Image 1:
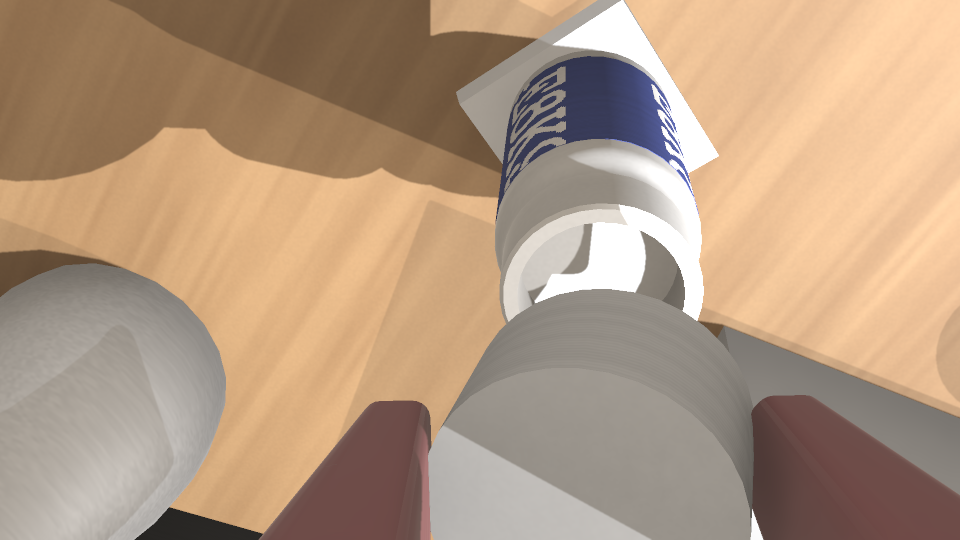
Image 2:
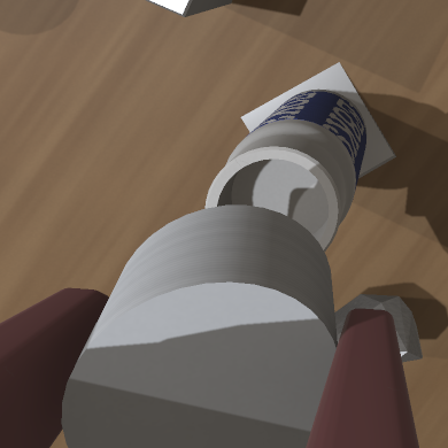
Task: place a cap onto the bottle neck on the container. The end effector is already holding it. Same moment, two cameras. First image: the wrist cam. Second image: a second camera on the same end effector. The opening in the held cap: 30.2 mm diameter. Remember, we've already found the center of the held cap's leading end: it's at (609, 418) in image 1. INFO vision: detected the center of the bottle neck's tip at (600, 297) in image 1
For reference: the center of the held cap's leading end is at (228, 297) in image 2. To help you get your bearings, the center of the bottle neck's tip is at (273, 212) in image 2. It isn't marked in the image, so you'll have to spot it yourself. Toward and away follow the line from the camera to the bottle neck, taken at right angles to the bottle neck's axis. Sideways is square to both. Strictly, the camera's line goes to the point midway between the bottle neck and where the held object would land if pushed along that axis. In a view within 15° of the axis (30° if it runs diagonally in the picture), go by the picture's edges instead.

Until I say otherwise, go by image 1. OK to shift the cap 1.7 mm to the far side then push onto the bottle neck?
Not yet. Swing the cap's back end 10.0 degrees right and 7.9 degrees to the far side, pivoting on its leading end. Then make that move, and slide it straight on.
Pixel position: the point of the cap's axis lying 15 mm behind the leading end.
(588, 489)
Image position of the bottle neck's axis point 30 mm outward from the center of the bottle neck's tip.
(609, 425)
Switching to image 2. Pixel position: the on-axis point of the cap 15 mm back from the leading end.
(215, 368)
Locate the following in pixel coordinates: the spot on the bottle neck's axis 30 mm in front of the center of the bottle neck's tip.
(230, 284)
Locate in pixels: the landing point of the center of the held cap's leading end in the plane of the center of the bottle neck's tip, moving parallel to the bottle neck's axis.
(273, 220)
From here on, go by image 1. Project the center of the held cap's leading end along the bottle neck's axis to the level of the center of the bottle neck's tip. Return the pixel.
(600, 286)
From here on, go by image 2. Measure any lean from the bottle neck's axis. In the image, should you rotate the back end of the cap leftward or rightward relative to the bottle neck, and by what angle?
Leftward, 12.6°
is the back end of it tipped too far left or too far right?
right
